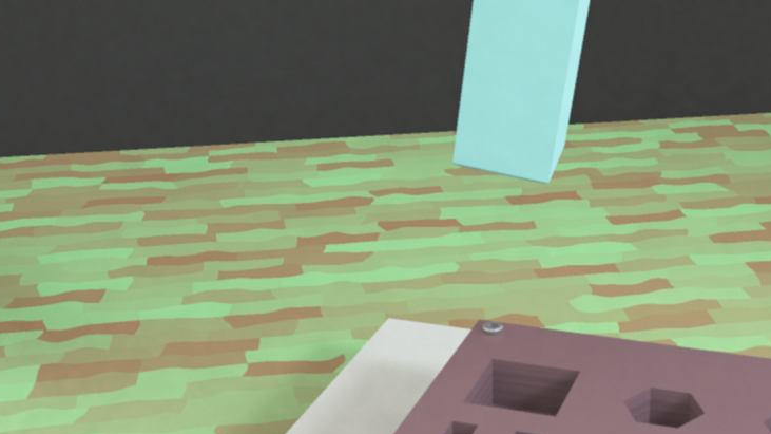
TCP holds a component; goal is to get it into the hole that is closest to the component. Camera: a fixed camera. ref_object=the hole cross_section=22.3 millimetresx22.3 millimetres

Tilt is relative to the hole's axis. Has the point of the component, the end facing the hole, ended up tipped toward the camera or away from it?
Away from it

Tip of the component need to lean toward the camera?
Yes

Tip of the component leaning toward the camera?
No

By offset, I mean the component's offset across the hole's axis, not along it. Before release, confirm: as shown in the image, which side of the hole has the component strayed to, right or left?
Left

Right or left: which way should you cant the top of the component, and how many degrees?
Left, 8 degrees

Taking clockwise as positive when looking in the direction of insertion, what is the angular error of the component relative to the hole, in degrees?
-6°

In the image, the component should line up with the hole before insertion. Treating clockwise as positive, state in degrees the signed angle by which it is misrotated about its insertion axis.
-6°

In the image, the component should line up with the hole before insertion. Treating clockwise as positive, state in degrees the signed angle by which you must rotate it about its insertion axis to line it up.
+6°
